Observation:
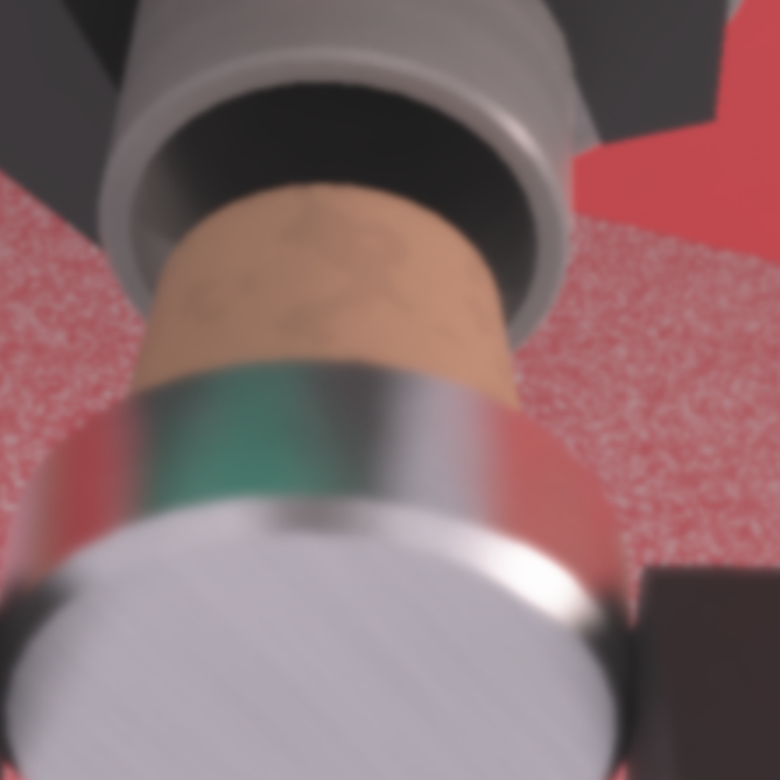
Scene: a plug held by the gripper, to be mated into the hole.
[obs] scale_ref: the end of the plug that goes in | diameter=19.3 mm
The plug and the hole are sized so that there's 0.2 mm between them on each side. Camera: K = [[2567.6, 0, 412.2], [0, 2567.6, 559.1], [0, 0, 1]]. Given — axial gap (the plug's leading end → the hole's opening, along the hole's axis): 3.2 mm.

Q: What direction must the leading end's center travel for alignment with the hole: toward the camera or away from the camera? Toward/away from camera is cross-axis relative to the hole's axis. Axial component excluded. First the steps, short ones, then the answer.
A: Leading end at (327, 318), hole at (333, 245)
Gap along the axis ≈ 3.2 mm
Pushed straight in, it lands at (332, 273)
Its miss has a component of 28.6 px away from the camera
Scale that way ≈ 15.52 px/mm
Offset = 28.6 / 15.52 = 1.8 mm
Answer: Toward
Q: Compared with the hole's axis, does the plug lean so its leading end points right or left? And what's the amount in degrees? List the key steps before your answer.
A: Leading end at (327, 318)
20 mm back along its center line: (315, 640)
If it were straight, that would be at (292, 639)
The difference has a component of 22.7 px right
At about 23.5 px/mm, that's 22.7 / 23.5 = 1.0 mm
Its rear end leans asin(1.0 / 20) = 3° that way, so its leading end points left
Answer: 3° left
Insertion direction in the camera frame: [0.05, -0.74, 0.67]
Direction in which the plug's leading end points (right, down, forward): [0.00, -0.75, 0.66]
